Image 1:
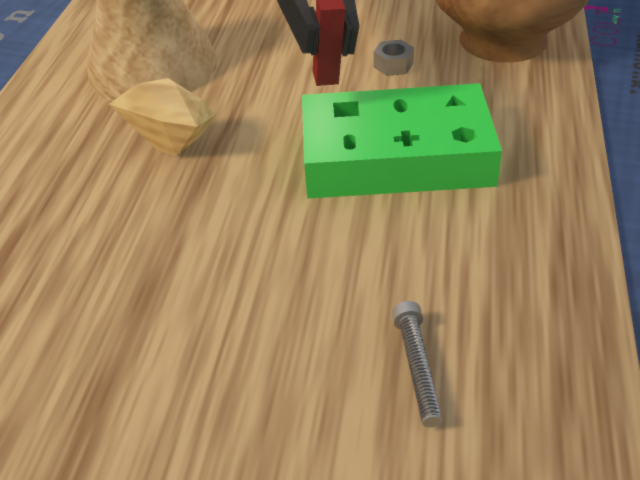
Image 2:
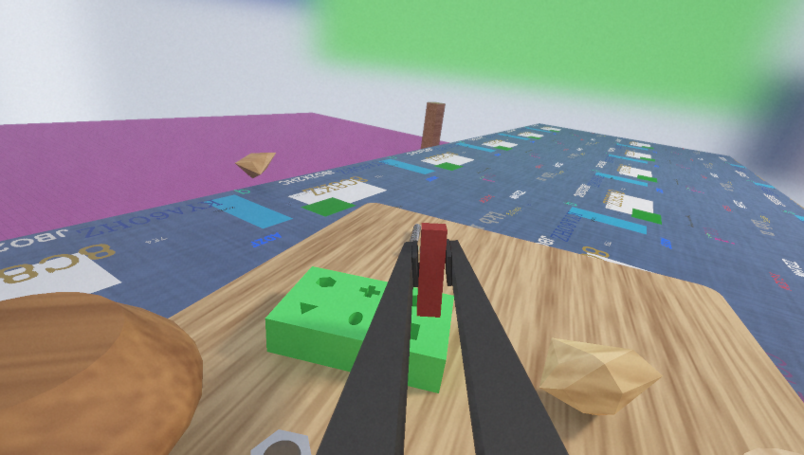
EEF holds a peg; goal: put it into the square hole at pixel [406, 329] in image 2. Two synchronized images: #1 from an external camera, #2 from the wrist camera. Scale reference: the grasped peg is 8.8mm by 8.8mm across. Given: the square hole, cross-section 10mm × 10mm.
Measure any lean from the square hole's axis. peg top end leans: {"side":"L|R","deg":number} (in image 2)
{"side":"L","deg":5}
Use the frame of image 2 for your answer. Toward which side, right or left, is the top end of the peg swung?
left
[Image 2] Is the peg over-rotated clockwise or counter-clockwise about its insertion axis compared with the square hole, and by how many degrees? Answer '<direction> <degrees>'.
counter-clockwise 8
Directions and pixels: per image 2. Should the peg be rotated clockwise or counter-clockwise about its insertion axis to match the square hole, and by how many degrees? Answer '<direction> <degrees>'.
clockwise 8
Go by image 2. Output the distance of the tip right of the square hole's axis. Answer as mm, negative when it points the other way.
7.2
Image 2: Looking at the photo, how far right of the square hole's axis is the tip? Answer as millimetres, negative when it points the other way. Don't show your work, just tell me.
7.2
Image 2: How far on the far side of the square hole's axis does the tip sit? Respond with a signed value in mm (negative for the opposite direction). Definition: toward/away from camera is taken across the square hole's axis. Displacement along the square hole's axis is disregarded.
-3.2
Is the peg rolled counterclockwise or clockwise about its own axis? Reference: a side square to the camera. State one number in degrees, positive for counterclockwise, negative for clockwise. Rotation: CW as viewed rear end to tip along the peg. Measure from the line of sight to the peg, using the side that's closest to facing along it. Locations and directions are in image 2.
3
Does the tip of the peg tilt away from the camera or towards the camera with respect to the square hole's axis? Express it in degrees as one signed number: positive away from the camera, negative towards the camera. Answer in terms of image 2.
-6
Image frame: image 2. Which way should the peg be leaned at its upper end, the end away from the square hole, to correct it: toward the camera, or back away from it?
Toward the camera
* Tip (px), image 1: (325, 77)
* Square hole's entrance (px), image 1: (346, 109)
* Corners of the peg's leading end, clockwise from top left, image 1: (312, 71), (334, 70), (338, 84), (316, 86)
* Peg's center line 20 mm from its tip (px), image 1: (328, 34)
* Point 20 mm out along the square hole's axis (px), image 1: (344, 64)
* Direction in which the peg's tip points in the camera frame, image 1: [-0.05, 0.65, 0.76]
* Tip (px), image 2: (428, 310)
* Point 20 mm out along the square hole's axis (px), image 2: (412, 287)
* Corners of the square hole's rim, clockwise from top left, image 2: (396, 319), (420, 324), (416, 340), (391, 334)
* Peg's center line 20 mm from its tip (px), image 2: (431, 261)
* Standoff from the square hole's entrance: 13.1 mm
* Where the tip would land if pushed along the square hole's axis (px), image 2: (423, 338)
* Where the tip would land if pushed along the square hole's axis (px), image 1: (327, 106)
